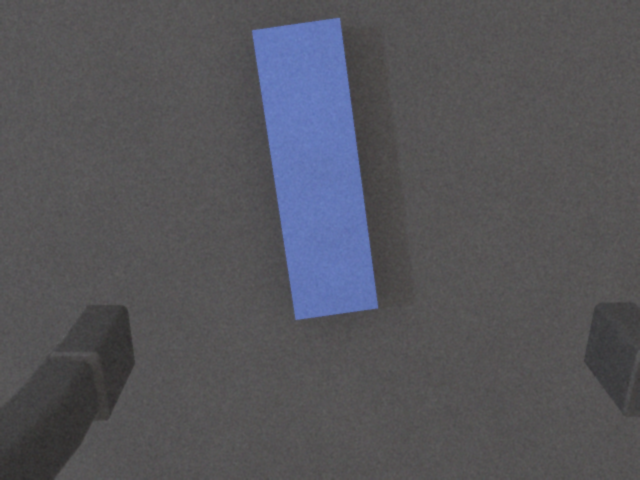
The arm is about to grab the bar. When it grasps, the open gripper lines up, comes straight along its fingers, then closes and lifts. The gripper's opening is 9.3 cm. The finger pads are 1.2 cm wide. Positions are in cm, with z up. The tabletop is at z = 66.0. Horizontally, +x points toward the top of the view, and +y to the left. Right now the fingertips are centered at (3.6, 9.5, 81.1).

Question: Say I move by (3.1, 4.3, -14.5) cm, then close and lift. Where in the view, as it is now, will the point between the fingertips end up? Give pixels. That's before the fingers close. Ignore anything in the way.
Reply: (236, 170)

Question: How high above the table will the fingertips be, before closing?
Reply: 0.6 cm

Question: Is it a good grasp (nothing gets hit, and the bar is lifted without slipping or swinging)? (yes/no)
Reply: no
